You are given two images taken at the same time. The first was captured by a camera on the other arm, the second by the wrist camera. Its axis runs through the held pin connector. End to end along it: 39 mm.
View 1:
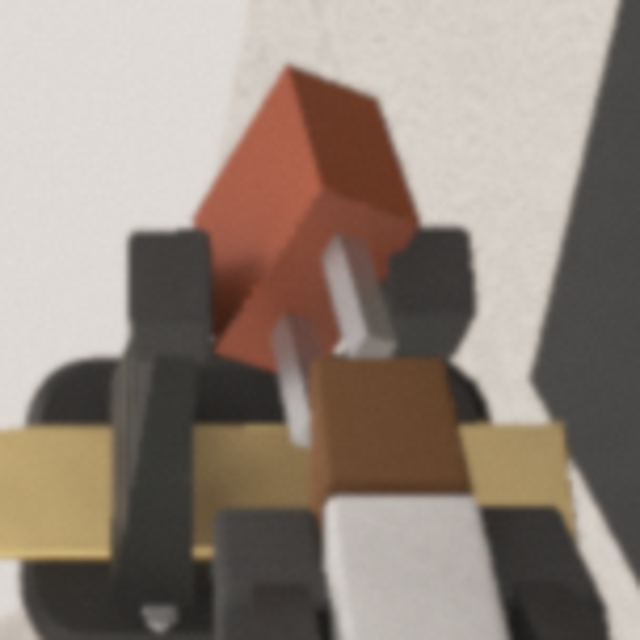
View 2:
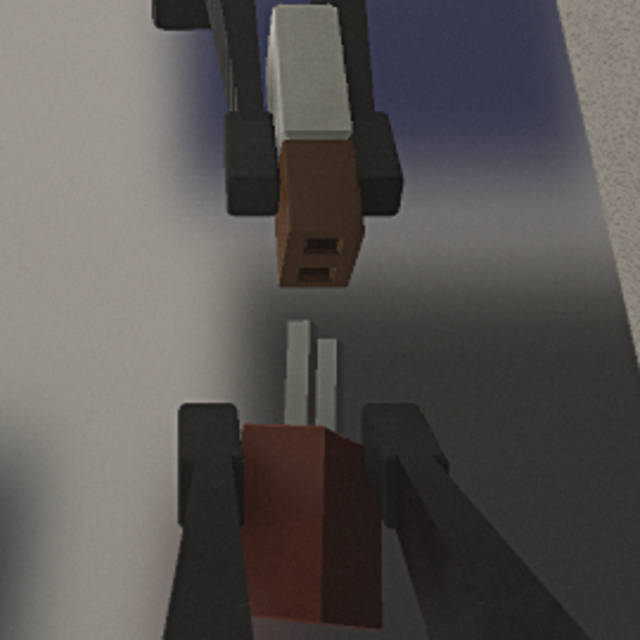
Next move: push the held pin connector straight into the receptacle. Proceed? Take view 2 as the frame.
Not yet. Swing the held pin connector's rear end 7° right and 6° closer to the camera, pivoting on its leading end. Turn it 27° clockwise, as seen from its rear end. Move the held pin connector 2 mm right and 2 mm farther from the camera. Then push it straight in.
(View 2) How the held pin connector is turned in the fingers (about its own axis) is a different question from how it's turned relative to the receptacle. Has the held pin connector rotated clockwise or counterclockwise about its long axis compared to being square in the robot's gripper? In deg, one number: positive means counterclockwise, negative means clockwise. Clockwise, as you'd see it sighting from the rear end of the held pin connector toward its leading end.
28
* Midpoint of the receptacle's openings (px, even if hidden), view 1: x=375, y=467
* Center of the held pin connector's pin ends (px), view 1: x=344, y=394
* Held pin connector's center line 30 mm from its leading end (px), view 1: x=296, y=205
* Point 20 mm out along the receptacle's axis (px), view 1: x=354, y=337
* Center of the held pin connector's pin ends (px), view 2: x=317, y=332
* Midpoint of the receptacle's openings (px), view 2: x=319, y=261
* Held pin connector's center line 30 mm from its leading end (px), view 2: x=311, y=546
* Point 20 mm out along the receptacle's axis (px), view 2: x=330, y=382
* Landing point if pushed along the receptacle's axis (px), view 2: x=310, y=257
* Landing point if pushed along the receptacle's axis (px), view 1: x=356, y=480
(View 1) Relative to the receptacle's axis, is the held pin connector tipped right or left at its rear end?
Left
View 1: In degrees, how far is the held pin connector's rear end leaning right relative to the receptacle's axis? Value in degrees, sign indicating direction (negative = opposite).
-5
